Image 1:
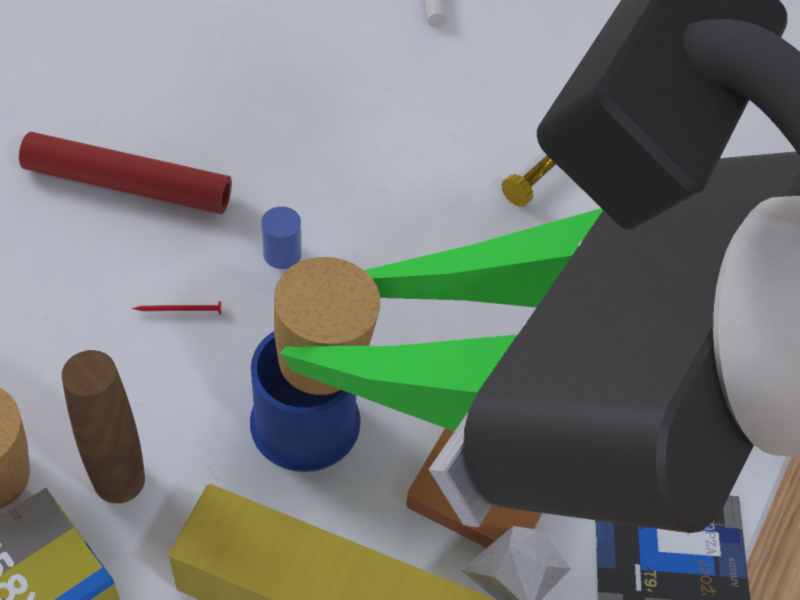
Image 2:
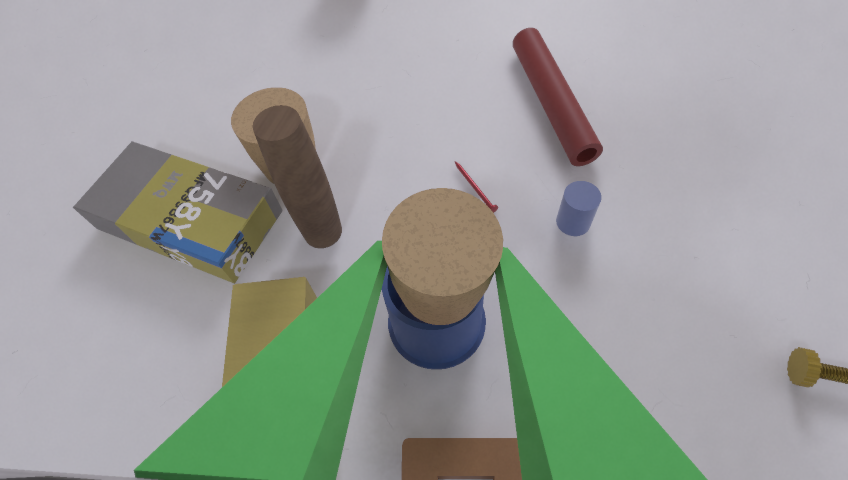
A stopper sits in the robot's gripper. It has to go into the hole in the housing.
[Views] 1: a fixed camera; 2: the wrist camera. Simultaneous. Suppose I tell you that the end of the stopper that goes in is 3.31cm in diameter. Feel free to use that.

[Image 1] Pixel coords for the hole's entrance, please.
x=304, y=366
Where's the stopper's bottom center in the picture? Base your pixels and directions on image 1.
x=318, y=360
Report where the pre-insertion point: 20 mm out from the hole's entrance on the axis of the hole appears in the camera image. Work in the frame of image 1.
x=303, y=335
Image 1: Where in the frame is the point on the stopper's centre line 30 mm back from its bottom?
x=325, y=311
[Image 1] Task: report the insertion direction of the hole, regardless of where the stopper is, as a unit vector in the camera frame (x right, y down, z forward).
[-0.05, 0.58, 0.82]
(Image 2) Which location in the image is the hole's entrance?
x=432, y=280
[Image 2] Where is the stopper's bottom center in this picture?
x=439, y=287
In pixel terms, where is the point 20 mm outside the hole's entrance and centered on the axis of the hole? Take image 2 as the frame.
x=430, y=254
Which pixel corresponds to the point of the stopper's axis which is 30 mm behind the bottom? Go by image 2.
x=441, y=249
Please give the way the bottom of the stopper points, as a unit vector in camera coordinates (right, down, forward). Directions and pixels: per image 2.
[0.01, 0.45, 0.89]
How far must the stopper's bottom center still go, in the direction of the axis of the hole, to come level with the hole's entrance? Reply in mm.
4 mm
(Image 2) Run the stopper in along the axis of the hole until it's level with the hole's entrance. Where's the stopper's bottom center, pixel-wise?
x=440, y=291
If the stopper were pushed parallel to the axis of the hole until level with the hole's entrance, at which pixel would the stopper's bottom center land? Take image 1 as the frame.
x=318, y=366
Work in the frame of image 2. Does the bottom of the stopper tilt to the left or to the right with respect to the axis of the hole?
Left
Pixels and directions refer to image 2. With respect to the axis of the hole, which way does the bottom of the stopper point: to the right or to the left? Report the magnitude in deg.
Left, 3 deg
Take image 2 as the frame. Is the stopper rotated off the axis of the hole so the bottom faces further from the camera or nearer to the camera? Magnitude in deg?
Further, 4 deg
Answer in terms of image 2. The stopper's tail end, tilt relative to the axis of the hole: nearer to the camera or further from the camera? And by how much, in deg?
Nearer, 4 deg
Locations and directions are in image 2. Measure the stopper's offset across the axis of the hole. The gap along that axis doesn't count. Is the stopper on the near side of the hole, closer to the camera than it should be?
Yes
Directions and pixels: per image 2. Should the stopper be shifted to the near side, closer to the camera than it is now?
No
